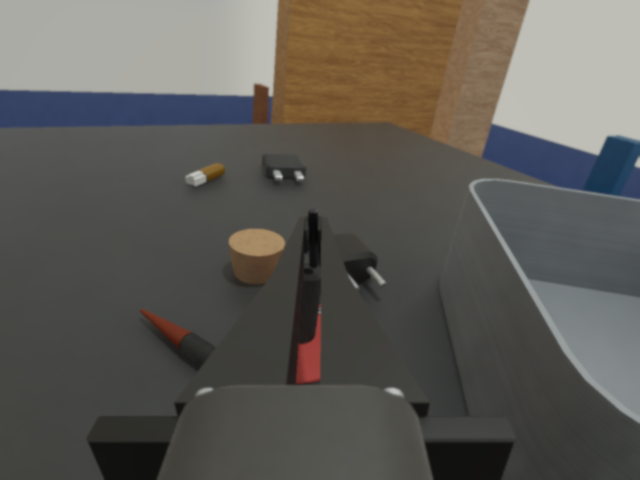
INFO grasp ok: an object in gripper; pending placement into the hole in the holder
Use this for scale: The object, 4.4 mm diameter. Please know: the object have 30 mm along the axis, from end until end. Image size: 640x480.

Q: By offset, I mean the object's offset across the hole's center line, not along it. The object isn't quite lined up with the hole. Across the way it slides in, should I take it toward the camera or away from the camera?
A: away

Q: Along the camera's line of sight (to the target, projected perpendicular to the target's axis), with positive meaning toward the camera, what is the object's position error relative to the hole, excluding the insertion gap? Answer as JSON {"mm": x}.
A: {"mm": 4}

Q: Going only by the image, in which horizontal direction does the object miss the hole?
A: Rightward

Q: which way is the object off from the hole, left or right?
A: right

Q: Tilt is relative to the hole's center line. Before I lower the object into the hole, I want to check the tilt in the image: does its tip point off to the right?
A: Yes

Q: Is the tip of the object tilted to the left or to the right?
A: The tip is tilted to the right.

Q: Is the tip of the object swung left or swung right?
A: It's swung right.
